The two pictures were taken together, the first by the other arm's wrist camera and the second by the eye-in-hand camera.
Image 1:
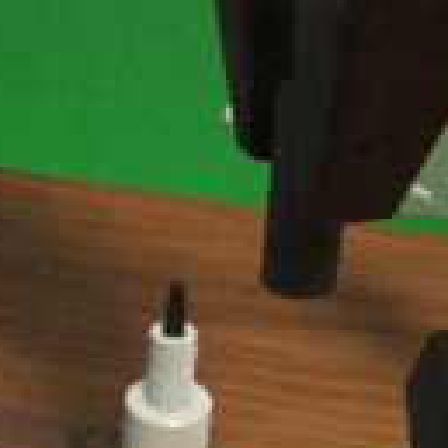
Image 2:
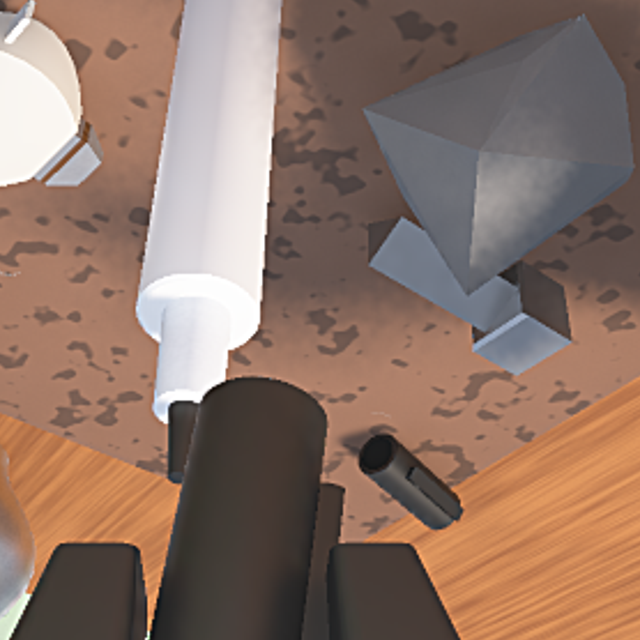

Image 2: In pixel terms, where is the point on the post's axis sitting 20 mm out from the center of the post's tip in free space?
x=160, y=635

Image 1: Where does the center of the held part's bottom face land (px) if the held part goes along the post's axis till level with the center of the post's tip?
x=295, y=299

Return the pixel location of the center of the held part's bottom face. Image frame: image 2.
x=263, y=415

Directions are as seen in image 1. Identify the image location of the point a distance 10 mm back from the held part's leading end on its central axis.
x=303, y=230

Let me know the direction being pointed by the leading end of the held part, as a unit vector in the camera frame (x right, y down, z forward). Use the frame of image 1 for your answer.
[-0.05, 0.95, 0.31]

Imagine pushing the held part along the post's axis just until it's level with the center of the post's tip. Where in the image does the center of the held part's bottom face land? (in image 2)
x=264, y=389

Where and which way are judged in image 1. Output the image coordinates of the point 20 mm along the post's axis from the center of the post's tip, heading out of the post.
x=185, y=183

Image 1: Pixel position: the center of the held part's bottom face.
x=297, y=283

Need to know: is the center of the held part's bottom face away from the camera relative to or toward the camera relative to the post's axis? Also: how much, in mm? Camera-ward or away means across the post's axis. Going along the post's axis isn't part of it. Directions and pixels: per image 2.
toward, 19 mm

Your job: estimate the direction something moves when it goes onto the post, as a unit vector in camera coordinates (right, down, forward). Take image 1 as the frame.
[-0.05, 0.92, 0.39]

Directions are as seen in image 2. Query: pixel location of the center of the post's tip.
x=178, y=478

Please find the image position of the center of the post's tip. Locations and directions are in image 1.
x=177, y=285

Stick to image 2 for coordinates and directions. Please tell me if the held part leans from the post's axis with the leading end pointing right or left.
right

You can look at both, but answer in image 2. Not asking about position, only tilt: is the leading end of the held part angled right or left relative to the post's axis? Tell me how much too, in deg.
right, 4.9 degrees

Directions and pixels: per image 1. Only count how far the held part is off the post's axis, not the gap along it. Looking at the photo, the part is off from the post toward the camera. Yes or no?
Yes

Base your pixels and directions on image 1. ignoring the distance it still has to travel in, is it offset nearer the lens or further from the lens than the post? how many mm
nearer the lens, 1 mm

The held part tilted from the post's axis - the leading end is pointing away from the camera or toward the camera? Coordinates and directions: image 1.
toward
